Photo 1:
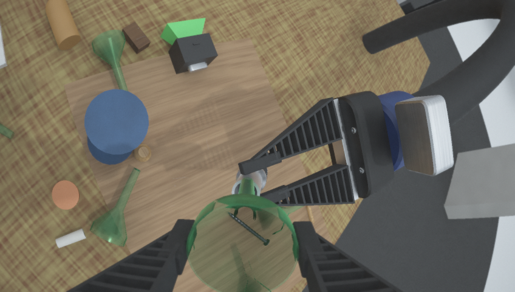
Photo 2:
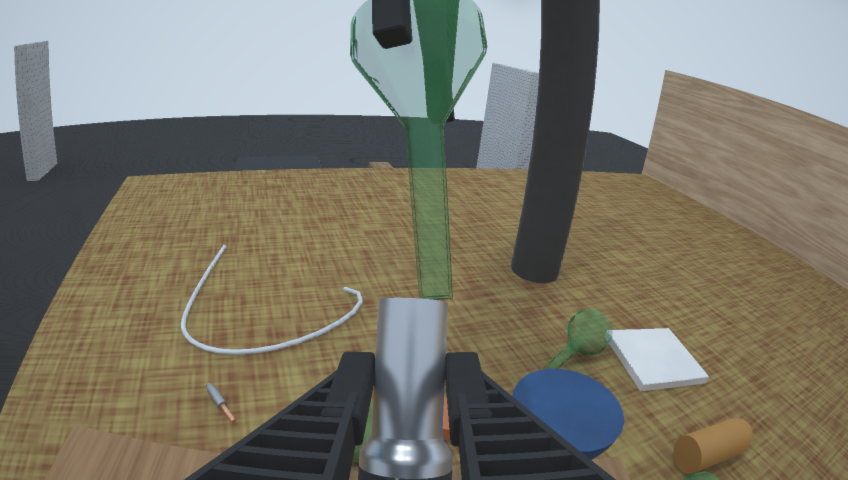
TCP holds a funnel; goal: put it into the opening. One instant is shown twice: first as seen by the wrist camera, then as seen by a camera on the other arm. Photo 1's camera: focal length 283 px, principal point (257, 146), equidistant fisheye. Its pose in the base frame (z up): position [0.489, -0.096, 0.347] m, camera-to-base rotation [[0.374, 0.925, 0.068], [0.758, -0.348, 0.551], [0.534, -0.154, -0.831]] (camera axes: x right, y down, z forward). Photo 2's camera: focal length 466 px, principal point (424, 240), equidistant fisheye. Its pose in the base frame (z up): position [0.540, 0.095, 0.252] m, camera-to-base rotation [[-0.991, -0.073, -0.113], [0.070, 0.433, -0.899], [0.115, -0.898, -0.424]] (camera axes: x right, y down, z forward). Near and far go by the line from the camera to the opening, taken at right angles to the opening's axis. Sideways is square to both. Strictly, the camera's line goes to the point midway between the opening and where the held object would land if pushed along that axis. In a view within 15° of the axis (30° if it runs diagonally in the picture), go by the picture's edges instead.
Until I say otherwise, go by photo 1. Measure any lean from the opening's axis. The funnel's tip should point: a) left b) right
b
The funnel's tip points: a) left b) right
a
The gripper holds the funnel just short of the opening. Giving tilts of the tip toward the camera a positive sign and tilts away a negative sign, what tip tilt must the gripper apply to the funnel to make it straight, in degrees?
-3°
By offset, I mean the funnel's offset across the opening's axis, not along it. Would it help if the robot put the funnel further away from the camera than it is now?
Yes
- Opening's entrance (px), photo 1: (245, 193)
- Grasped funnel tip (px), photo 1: (247, 183)
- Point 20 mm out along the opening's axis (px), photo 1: (242, 201)
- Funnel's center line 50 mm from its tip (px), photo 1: (244, 216)
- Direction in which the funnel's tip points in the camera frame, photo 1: [-0.01, -0.19, 0.98]
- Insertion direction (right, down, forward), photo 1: [0.06, -0.10, 0.99]
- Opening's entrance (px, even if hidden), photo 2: (413, 301)
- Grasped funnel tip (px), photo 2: (436, 299)
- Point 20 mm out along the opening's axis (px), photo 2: (416, 230)
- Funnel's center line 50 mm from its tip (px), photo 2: (424, 124)
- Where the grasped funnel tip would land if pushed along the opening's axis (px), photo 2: (436, 301)
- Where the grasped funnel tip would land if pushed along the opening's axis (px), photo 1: (247, 183)
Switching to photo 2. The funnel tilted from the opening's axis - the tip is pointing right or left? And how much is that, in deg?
Right, 6°
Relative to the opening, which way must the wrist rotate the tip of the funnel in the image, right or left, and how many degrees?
Left, 6 degrees
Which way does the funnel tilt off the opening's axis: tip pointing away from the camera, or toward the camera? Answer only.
Away
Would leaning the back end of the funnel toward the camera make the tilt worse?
Yes
